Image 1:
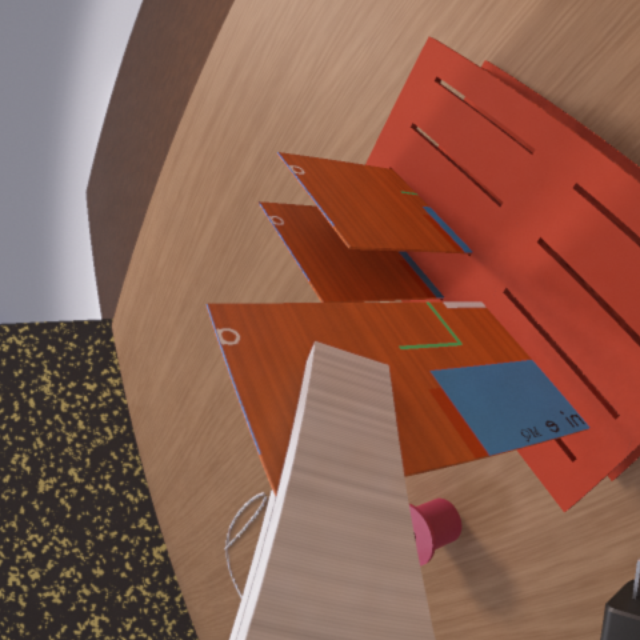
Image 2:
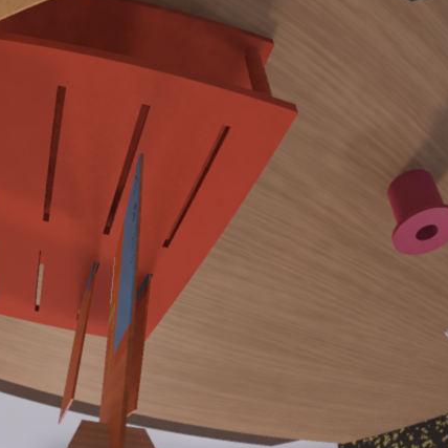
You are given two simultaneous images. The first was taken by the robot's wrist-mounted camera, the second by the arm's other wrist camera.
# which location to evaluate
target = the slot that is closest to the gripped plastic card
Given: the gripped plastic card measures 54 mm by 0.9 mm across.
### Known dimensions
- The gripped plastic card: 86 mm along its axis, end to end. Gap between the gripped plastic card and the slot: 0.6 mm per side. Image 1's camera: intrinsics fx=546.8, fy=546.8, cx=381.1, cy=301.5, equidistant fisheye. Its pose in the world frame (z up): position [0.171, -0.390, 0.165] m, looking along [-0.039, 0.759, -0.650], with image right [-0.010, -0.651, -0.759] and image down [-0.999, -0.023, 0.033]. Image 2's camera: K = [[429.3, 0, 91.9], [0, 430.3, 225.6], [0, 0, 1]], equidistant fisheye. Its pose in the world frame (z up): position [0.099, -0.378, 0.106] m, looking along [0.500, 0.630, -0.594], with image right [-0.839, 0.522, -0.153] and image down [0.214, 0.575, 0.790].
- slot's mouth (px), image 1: (559, 350)
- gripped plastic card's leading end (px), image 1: (531, 360)
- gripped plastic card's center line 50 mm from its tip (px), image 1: (385, 375)
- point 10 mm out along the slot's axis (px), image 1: (541, 353)
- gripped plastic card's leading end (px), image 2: (126, 216)
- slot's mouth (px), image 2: (122, 180)
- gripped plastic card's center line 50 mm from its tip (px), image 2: (110, 409)
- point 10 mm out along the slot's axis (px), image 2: (118, 206)
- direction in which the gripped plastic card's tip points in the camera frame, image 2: [0.10, -0.87, 0.49]
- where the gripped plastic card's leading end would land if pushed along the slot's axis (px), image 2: (130, 181)
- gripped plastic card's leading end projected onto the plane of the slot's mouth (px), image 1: (554, 355)
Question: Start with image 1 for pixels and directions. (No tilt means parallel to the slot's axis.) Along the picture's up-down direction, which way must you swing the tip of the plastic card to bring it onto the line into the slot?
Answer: Upward
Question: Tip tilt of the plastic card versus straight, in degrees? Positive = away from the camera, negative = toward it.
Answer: -7.2°
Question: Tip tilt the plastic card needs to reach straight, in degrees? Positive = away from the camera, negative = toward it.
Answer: +7.2°
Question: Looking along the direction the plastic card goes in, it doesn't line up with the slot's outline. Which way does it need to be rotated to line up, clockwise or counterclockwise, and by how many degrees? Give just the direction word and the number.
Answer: clockwise 4.6
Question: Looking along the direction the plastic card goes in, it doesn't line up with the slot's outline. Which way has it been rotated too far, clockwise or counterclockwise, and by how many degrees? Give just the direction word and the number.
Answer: counterclockwise 4.6
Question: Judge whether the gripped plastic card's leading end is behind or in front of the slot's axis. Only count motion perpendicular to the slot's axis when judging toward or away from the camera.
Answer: behind
